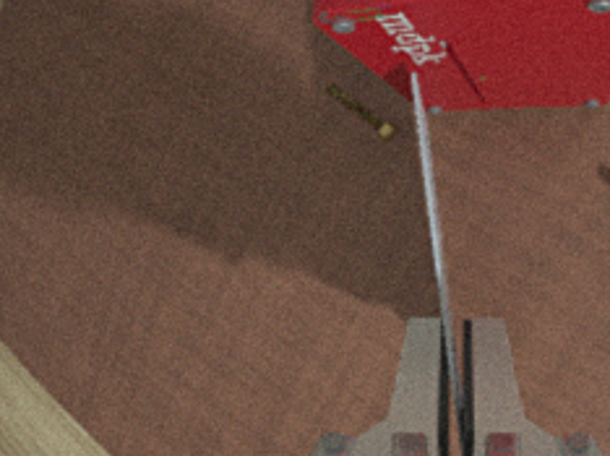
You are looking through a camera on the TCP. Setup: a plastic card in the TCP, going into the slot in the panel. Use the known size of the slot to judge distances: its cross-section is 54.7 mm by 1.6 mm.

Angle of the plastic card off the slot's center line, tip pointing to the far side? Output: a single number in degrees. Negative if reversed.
-1
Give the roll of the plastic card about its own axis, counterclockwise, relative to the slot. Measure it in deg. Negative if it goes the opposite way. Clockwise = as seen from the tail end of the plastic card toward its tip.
-12
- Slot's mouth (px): [468, 78]
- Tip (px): [420, 101]
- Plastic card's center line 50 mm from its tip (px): [444, 289]
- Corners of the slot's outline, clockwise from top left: [440, 43], [448, 42], [487, 103], [482, 104]
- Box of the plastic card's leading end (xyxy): [411, 73, 426, 121]
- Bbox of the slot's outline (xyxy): [440, 42, 487, 104]
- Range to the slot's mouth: 14.9 cm
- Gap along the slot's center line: 3.5 mm
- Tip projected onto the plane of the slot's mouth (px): [420, 88]
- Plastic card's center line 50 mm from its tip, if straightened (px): [423, 291]
